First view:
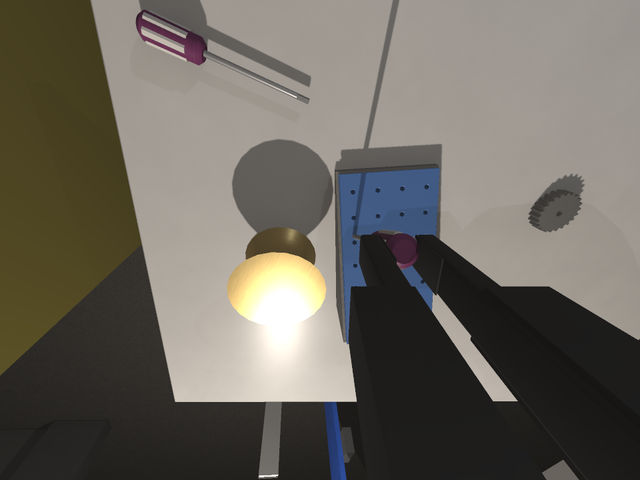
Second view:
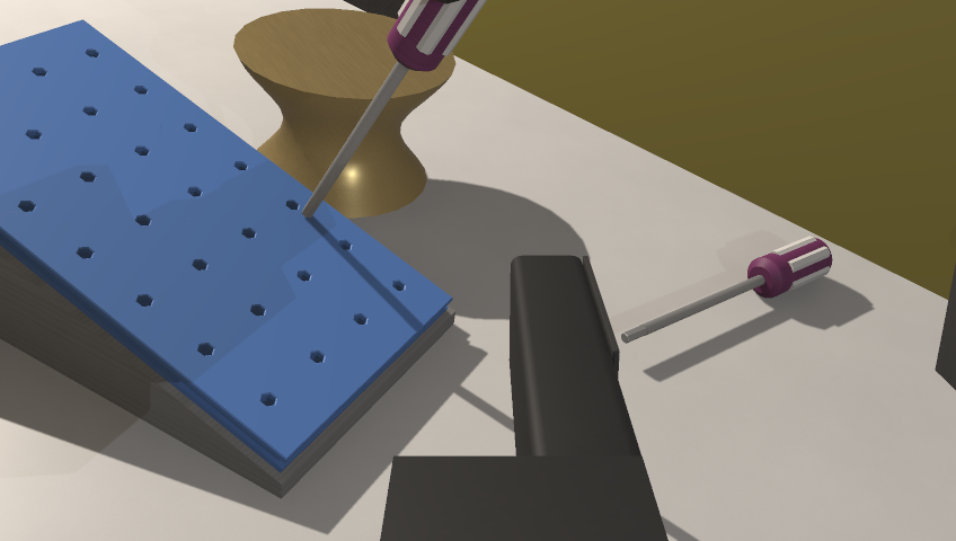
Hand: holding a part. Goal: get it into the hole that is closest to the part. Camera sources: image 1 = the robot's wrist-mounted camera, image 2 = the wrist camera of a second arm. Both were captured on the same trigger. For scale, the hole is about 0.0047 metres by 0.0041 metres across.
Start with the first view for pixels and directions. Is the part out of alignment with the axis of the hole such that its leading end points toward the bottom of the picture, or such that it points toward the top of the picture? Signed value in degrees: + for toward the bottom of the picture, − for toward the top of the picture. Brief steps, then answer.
Leading end at (354, 236)
50 mm back along its center line: (367, 240)
If it were straight, that would be at (367, 250)
The difference has a component of 10.2 px toward the top of the picture
At about 1.23 px/mm, that's 10.2 / 1.23 = 8.3 mm
Its rear end leans asin(8.3 / 50) = 10° that way, so its leading end points toward the bottom of the picture
Final answer: 10
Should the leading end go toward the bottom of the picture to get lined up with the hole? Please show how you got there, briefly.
Leading end at (354, 236), hole at (354, 242)
Gap along the axis ≈ 0.5 mm
Pushed straight in, it lands at (354, 236)
Its miss has a component of 6.2 px toward the top of the picture
Scale that way ≈ 0.97 px/mm
Offset = 6.2 / 0.97 = 6.4 mm
Final answer: Yes
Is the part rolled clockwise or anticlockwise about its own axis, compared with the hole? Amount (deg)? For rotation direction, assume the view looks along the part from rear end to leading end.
Unclear from this view: somewhere between 29° clockwise and 0°. A closer look or another angle would help.
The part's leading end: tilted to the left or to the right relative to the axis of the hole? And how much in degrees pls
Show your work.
Leading end at (354, 236)
50 mm back along its center line: (367, 240)
If it were straight, that would be at (367, 250)
The difference has a component of 0.8 px to the left
At about 1.25 px/mm, that's 0.8 / 1.25 = 0.6 mm
Its rear end leans asin(0.6 / 50) = 1° that way, so its leading end points to the right
Final answer: 1° right
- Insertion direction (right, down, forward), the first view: [-0.08, -0.24, 0.97]
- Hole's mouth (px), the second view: (292, 204)
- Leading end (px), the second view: (306, 213)
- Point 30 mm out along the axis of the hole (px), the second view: (314, 142)
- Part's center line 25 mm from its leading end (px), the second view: (334, 170)
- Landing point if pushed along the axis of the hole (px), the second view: (306, 214)
